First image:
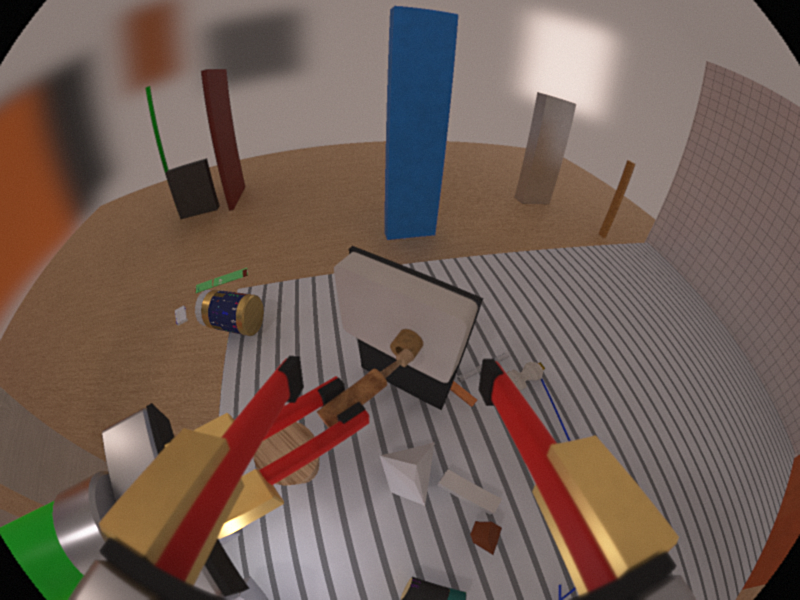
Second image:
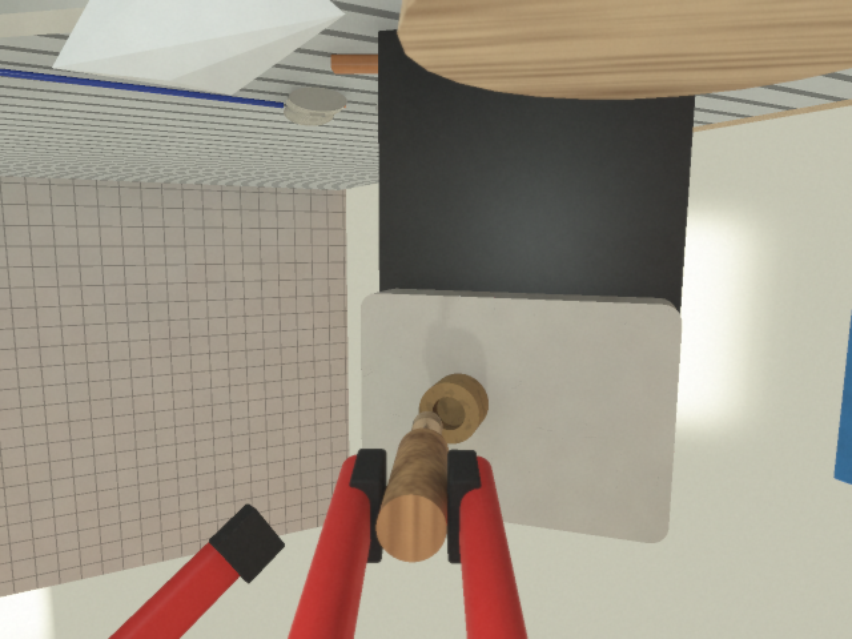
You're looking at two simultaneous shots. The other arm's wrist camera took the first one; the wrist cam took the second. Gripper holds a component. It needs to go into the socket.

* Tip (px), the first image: (409, 354)
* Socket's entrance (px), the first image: (401, 352)
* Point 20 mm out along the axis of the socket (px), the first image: (386, 372)
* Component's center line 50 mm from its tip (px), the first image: (351, 399)
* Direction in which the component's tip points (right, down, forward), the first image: [0.72, -0.49, 0.49]
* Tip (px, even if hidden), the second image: (427, 425)
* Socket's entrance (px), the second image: (448, 413)
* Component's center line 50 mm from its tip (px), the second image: (418, 485)
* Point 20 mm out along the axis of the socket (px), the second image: (429, 433)
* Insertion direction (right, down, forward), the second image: [0.29, -0.14, 0.95]
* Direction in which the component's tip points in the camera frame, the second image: [0.03, -0.11, 0.99]
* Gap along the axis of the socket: 1.3 mm
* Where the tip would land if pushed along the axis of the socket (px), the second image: (428, 424)
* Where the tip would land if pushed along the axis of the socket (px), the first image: (410, 352)

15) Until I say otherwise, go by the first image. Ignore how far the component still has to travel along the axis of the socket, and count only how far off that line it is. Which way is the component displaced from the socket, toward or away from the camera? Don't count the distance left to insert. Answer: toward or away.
toward

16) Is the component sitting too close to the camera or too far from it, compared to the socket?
Too close

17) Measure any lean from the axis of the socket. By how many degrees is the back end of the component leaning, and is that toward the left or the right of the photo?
14°, toward the left.

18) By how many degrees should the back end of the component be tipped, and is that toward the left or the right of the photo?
14°, toward the right.

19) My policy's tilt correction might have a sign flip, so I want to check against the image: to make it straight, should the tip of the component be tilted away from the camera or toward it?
The tip should be tilted away from the camera.

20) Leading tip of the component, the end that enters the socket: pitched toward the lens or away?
Toward the lens

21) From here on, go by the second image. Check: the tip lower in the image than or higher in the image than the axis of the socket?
Lower

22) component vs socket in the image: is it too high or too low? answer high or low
low
